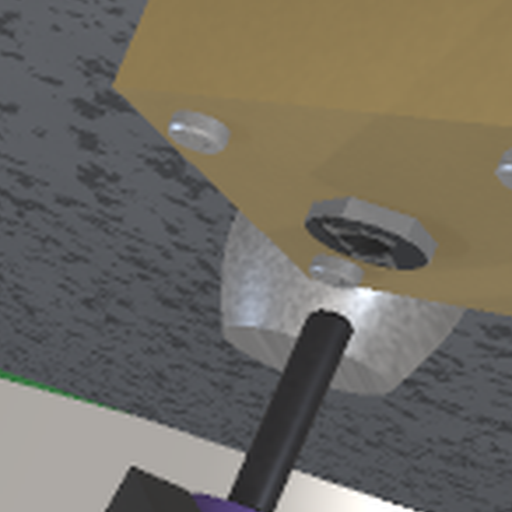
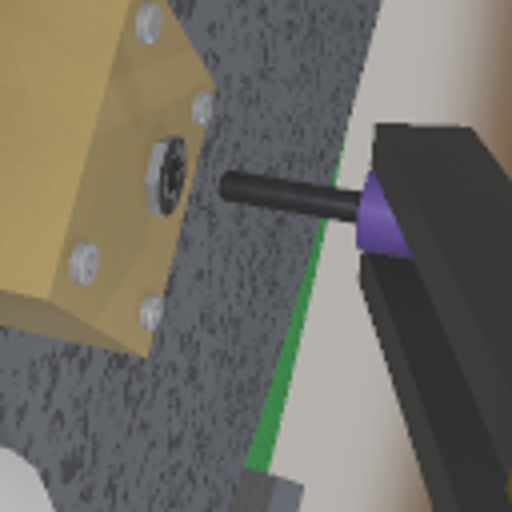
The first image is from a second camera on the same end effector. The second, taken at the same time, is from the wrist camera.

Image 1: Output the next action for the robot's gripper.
It's lined up and straight, so slide it straight in.
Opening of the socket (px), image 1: [365, 243]
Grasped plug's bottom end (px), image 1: [333, 316]
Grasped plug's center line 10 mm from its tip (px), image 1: [284, 426]
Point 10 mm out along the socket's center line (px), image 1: [316, 354]
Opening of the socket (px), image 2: [172, 176]
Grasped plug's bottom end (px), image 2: [222, 184]
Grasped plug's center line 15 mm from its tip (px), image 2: [340, 204]
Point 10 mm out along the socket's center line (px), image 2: [249, 189]
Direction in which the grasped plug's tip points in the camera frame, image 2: [-0.92, -0.18, 0.36]
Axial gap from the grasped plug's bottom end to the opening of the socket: 6.5 mm
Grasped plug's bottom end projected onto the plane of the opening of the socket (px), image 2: [172, 176]
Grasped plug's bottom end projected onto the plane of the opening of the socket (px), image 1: [365, 243]
